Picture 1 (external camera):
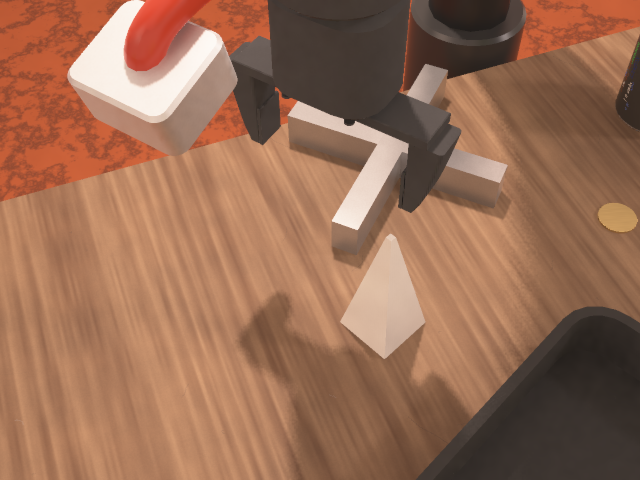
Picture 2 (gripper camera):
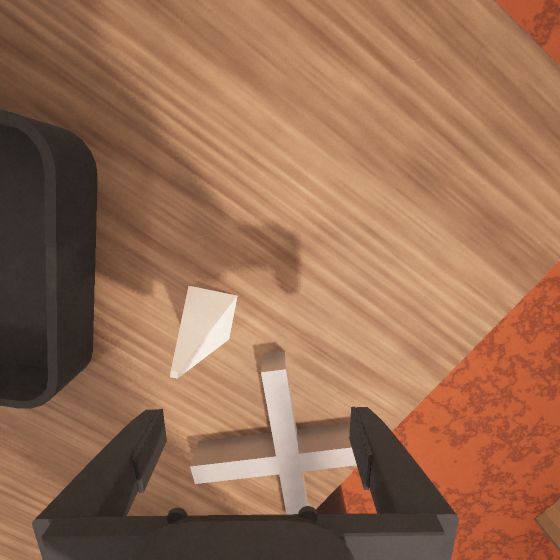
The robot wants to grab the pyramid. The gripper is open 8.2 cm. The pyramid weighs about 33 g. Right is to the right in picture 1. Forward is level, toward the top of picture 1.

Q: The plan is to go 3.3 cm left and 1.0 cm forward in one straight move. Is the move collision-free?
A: Yes.
